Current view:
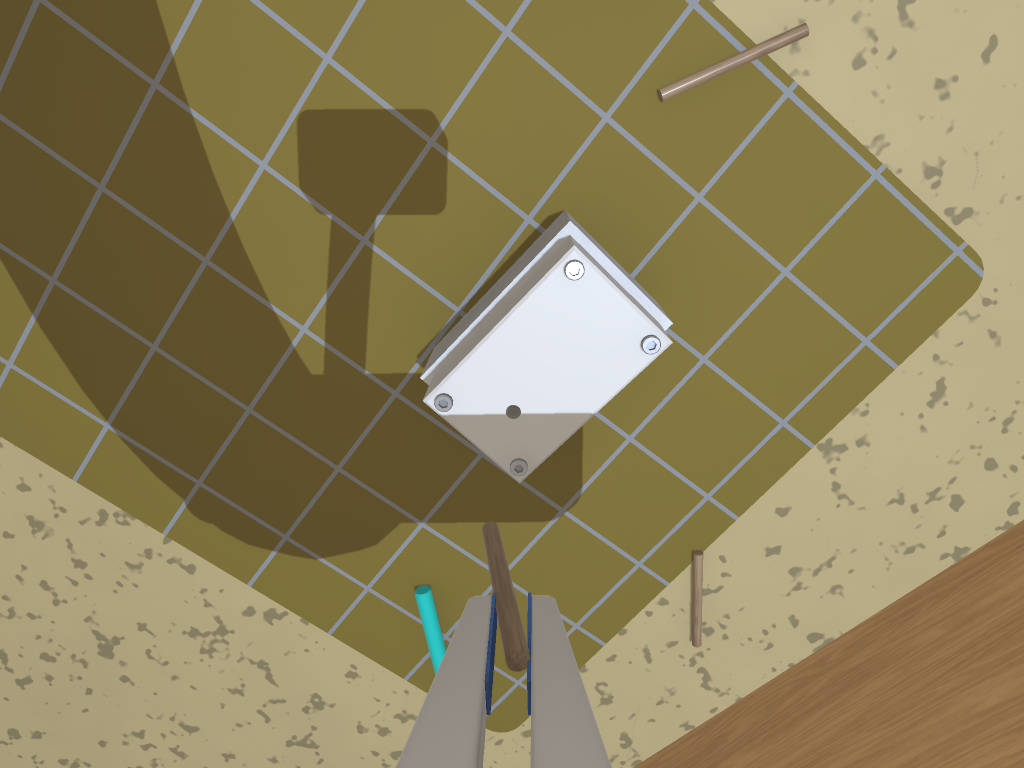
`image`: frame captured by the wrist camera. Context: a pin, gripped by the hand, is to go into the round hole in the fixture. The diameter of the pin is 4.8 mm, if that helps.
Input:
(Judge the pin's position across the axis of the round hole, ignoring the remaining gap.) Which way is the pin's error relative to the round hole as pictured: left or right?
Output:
Left

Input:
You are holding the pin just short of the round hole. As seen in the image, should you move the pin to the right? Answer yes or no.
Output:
Yes

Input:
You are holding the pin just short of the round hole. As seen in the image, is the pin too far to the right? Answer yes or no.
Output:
No

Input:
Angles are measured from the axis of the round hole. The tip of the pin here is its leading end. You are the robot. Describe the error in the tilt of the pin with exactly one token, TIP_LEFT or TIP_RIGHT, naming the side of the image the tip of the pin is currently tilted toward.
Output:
TIP_LEFT

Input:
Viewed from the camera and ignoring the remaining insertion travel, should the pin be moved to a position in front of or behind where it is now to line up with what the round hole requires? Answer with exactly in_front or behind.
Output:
in_front

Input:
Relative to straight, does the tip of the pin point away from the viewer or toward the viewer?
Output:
away

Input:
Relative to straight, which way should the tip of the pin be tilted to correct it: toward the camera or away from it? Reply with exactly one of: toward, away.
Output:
toward

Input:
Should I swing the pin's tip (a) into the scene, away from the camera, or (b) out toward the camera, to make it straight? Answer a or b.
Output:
b
